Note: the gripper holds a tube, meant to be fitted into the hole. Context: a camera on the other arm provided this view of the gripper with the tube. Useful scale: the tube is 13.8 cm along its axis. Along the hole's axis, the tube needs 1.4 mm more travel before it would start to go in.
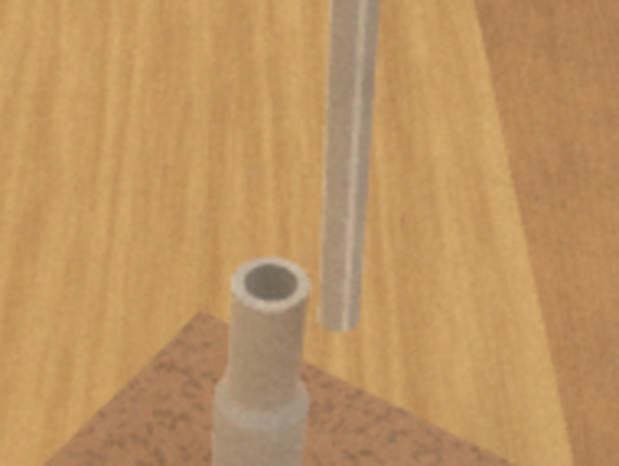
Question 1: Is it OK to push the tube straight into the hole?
No. Swing the tube's upper end 4° right and 8° to the near side, pivoting on its bottom. Move the tube 15.3 mm left and 11.1 mm to the far side. Then push it straight in.
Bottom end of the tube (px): [338, 320]
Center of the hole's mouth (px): [270, 282]
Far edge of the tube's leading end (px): [339, 308]
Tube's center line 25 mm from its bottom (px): [343, 213]
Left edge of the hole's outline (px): [243, 280]
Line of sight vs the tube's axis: 55°
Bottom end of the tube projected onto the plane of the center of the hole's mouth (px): [337, 324]
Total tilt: 9°
